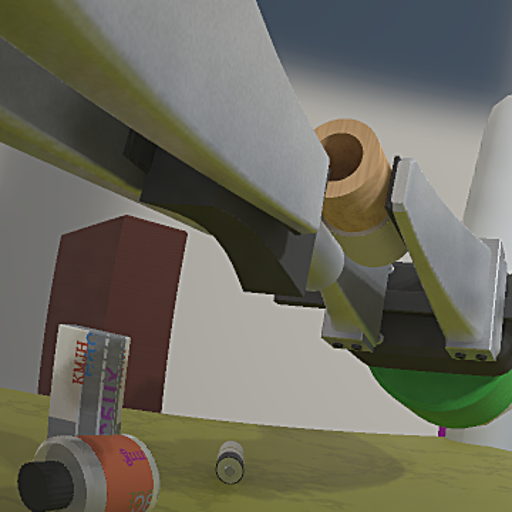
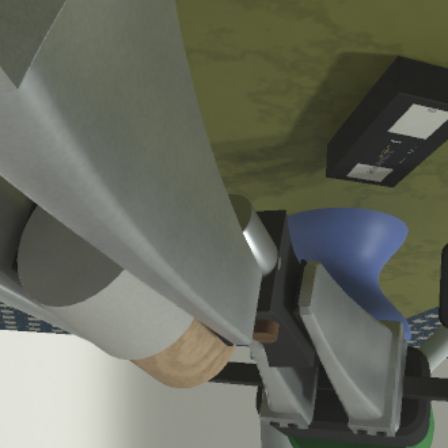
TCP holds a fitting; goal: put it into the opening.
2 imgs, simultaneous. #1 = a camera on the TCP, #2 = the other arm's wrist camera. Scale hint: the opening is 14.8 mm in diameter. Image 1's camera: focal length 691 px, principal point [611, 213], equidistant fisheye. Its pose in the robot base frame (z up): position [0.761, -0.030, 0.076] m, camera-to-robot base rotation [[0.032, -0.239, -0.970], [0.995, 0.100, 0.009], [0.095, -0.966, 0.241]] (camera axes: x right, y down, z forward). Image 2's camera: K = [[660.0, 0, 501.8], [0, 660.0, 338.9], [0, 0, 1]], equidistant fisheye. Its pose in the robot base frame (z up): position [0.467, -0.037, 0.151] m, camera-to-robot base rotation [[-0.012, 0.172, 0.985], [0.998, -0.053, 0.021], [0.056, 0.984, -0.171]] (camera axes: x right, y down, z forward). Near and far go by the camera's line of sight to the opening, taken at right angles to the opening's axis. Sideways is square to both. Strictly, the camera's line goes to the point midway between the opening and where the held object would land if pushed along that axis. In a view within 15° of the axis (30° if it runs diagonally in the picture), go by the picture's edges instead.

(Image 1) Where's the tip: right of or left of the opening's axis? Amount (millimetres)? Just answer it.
19.6 mm left
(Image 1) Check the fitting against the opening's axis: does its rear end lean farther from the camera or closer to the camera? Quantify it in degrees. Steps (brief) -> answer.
If it were straight, the fitting would be seen about 30° from end-on
It's seen about 30° from end-on
Its rear end leans 30 - 30 = 0°
Final answer: 0°
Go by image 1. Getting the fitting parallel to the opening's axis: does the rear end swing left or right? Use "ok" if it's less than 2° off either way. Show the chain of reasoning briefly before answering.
Tip at [317, 263]
20 mm back along its center line: [287, 229]
If it were straight, that would be at [287, 229]
The difference has a component of 0.0 px left
At about 4.53 px/mm, that's 0.0 / 4.53 = 0.0 mm
Its rear end leans asin(0.0 / 20) = 0° that way
Final answer: ok
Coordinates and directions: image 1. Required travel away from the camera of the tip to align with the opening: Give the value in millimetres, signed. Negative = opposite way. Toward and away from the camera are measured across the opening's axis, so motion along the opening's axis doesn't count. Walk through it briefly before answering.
Image 1: tip at [317, 263], opening at [336, 156]
Image 2: tip at [224, 218], opening at [189, 335]
Let g be the gap along the axis, d the offset away from image 1's camera, and s the offset to the right in image 1
s ≈ -19.6 mm
In image 1 it looks -19.5 mm out along the axis: 0.58 g + 0.81 d + 0.07 s = -19.5
In image 2 it looks -25.8 mm across the axis (down is positive): 0.99 d + 0.12 s = -25.8
Solving: g = 1.8 mm, d = -23.7 mm
Final answer: 23.7
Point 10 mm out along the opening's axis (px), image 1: [325, 136]
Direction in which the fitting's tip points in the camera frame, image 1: [-0.05, 0.43, 0.90]
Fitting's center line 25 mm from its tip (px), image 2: [257, 267]
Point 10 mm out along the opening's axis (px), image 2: [207, 352]
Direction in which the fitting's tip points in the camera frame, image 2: [0.00, -0.37, -0.93]
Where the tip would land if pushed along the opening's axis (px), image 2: [221, 214]
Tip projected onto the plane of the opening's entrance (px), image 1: [319, 266]
